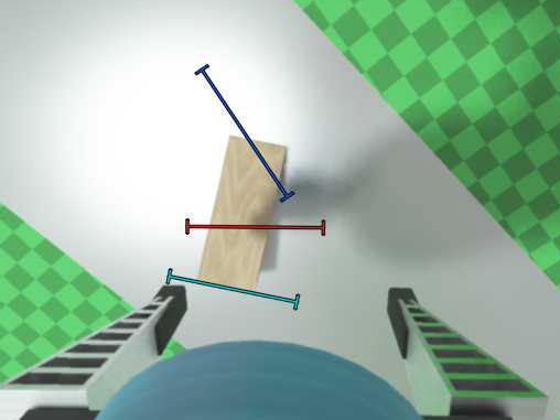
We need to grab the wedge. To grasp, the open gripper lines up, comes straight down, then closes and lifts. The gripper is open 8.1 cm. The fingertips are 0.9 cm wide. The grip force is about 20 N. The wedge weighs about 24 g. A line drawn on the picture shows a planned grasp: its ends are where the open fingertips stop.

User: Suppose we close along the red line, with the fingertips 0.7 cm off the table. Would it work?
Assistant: Yes
